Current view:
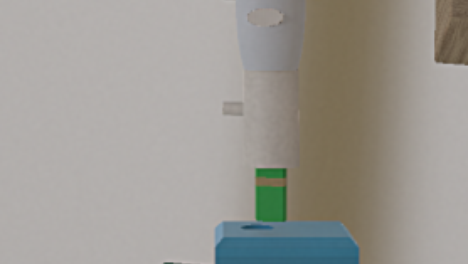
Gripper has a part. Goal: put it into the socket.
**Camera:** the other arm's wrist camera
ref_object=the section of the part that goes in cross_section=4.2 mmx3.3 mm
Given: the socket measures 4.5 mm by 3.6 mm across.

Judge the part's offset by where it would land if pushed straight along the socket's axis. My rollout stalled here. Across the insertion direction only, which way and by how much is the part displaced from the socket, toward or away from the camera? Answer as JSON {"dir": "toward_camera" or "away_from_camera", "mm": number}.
{"dir": "toward_camera", "mm": 4.3}
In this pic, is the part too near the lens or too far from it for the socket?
Too near
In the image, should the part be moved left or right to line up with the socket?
Left
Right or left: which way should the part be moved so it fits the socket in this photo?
left
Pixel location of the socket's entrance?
(257, 227)
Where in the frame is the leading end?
(271, 220)
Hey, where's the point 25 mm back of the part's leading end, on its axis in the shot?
(270, 32)
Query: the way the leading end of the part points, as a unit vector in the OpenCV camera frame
[0.00, 1.00, -0.06]
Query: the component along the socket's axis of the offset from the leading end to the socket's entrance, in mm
1.8 mm
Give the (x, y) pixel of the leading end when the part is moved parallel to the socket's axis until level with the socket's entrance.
(271, 233)
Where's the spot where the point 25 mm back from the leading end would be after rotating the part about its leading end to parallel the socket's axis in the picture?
(270, 32)
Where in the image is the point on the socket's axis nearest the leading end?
(257, 214)
